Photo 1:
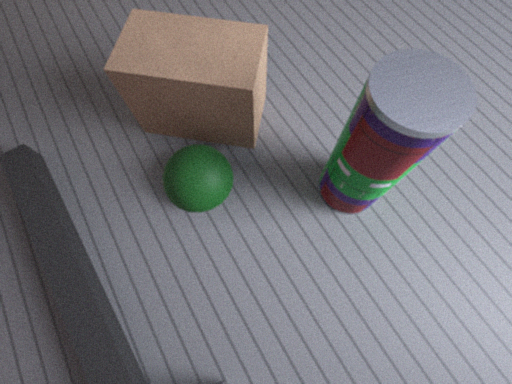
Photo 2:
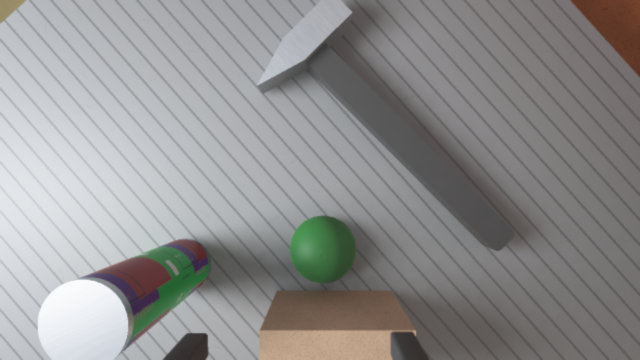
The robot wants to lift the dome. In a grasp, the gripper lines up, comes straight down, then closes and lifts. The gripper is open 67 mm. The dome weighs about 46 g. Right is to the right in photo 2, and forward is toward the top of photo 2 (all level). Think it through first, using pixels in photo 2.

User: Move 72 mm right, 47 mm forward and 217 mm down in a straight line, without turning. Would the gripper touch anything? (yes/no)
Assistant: Path of the gripper's tip: (299, 344) to (383, 194)
Height above the table: 199 mm to -18 mm
After 214 mm, a finger hits the table at (422, 202).
Answer: yes
